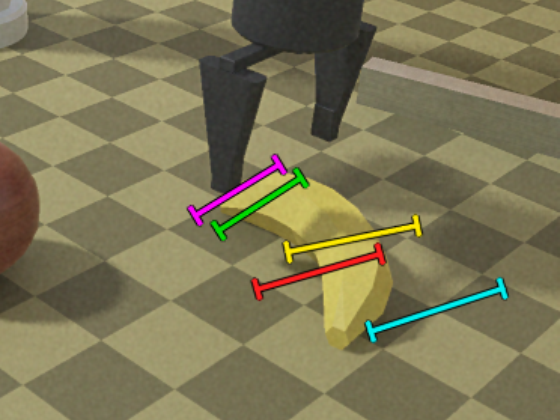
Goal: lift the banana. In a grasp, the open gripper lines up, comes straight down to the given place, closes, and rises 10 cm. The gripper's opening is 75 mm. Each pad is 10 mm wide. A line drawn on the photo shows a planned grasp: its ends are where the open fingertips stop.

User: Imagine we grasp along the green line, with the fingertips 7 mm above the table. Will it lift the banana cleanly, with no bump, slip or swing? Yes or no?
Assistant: Yes
